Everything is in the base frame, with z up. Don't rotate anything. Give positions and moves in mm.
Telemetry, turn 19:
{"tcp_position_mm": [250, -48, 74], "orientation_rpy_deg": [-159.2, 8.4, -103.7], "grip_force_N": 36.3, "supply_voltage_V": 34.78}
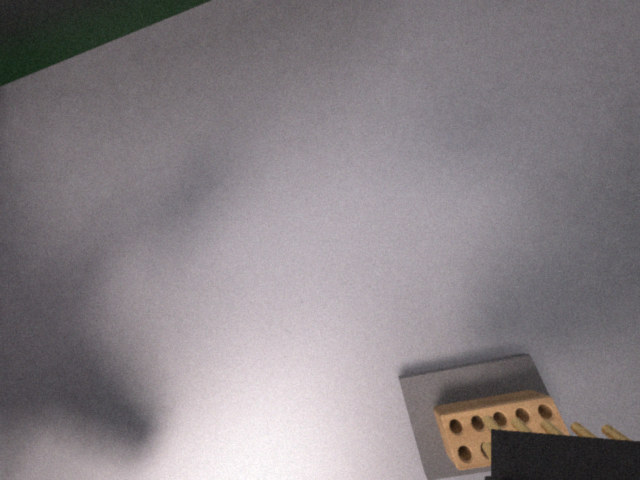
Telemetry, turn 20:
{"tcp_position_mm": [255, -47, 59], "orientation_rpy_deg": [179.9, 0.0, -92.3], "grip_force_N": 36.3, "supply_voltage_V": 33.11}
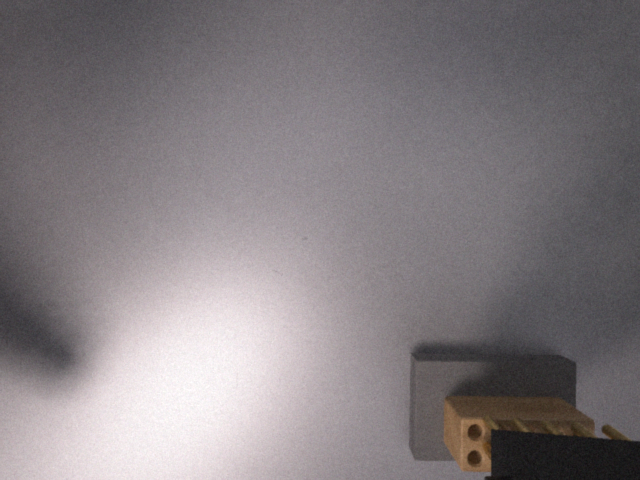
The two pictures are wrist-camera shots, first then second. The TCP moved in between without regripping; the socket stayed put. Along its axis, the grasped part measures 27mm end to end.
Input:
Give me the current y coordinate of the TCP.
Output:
-47
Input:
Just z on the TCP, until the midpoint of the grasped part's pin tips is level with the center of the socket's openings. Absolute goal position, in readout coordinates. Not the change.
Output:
[255, -47, 57]
